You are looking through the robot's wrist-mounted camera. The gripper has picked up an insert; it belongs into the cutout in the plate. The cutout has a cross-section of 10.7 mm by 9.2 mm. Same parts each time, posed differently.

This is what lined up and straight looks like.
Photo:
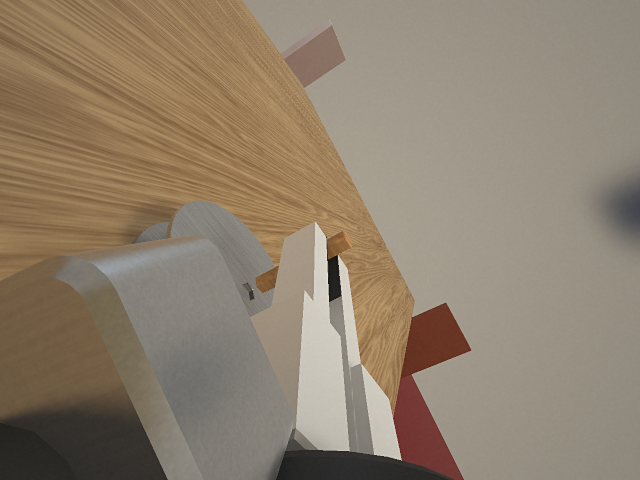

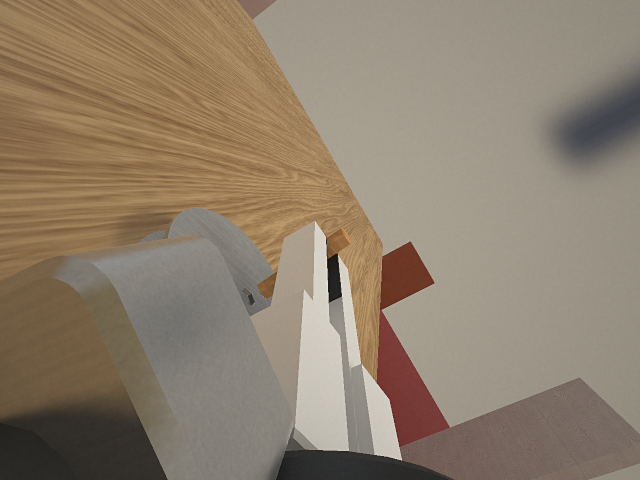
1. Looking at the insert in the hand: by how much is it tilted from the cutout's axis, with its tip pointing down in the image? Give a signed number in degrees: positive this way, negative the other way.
4
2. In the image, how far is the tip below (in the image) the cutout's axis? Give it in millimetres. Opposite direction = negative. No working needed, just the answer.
1.1
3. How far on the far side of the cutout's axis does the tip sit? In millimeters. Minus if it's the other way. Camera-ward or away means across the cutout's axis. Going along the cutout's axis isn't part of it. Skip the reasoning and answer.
-1.3
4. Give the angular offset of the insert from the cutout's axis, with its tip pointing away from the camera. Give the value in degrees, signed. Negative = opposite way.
-1
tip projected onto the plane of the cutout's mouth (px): (248, 299)
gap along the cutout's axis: 9.6 mm

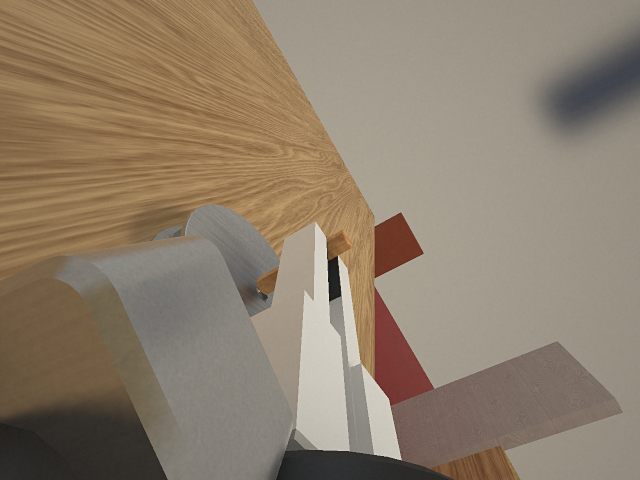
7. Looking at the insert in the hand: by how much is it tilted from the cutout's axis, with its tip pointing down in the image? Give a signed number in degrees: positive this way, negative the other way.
1
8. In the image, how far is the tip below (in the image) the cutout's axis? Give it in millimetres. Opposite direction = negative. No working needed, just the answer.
-3.2
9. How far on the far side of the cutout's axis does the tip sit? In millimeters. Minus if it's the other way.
-2.9
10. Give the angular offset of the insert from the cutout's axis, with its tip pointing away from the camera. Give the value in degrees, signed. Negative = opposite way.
1
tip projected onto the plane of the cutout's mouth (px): (257, 289)
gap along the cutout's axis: 3.0 mm

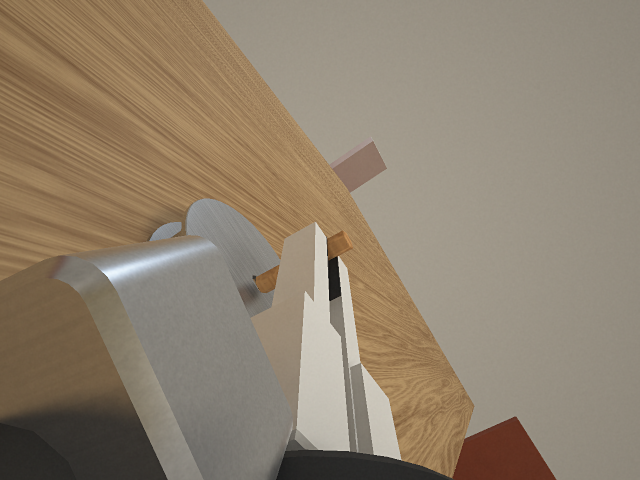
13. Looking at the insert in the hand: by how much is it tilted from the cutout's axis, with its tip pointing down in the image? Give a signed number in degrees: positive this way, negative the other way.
-4
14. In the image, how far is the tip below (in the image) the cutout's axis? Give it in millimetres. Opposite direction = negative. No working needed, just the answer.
1.8
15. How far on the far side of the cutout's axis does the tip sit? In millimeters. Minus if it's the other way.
-5.0
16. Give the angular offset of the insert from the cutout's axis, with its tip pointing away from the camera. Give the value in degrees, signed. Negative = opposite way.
2
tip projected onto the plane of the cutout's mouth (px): (256, 287)
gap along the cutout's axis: 2.7 mm

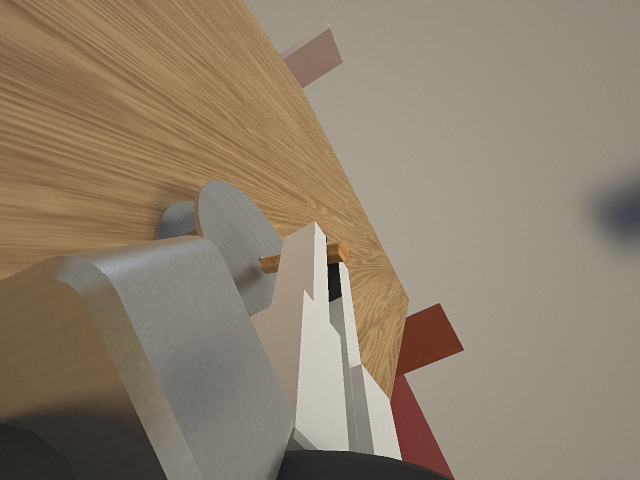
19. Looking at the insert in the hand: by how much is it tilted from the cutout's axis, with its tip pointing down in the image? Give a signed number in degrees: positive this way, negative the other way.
-12
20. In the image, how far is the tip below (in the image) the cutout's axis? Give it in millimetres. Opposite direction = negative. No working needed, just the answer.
0.5
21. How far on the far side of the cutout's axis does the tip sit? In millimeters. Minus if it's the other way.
-3.9
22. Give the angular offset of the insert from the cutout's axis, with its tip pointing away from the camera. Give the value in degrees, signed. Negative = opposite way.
24
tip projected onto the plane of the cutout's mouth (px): (261, 267)
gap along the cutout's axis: 2.8 mm

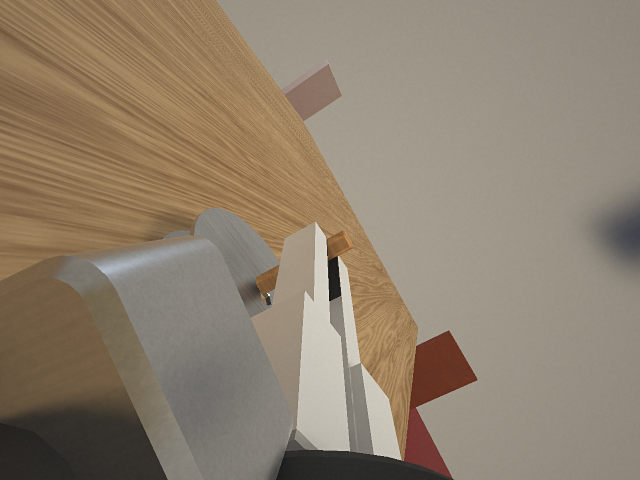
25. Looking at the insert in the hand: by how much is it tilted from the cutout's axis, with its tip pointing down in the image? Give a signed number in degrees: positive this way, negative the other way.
-2
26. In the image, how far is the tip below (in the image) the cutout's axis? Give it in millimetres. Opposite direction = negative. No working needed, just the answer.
-6.7
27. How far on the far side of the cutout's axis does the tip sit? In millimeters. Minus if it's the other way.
-2.5
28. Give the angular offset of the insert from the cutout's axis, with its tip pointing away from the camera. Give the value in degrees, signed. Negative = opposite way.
3
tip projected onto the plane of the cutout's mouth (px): (258, 286)
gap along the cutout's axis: 1.6 mm

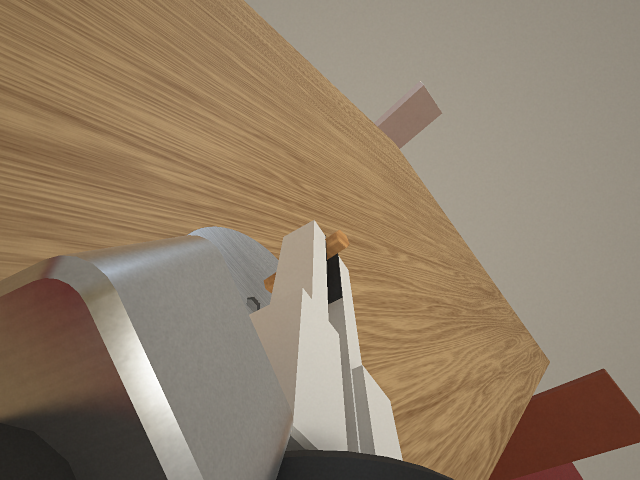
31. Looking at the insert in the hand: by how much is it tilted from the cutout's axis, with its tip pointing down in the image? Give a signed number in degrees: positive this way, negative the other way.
-4
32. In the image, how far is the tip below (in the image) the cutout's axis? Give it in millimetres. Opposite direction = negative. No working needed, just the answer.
-2.4
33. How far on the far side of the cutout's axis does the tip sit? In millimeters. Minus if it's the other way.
-1.3
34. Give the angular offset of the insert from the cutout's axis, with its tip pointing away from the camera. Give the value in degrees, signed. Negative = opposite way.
4
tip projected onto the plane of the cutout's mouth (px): (250, 301)
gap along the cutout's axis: 17.7 mm

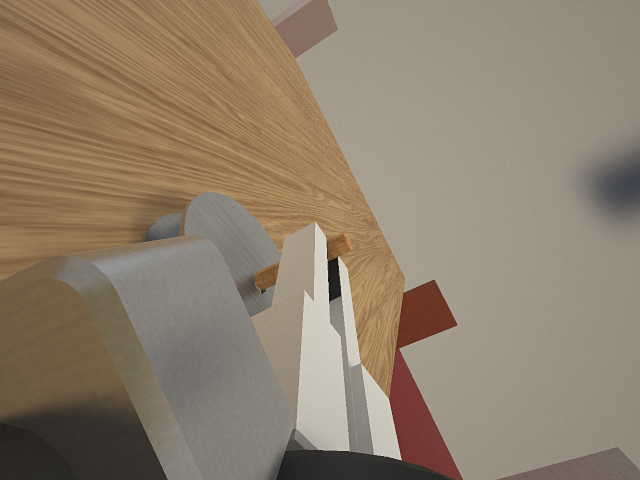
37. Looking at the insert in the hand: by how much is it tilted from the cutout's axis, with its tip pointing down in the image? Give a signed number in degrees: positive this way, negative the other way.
-2
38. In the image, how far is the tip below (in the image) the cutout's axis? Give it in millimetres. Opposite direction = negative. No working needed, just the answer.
-1.9
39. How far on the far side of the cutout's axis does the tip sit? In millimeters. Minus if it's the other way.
-0.4
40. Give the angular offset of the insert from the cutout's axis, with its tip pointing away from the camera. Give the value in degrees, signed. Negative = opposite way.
0
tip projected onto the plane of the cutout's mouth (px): (258, 281)
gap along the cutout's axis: 0.3 mm
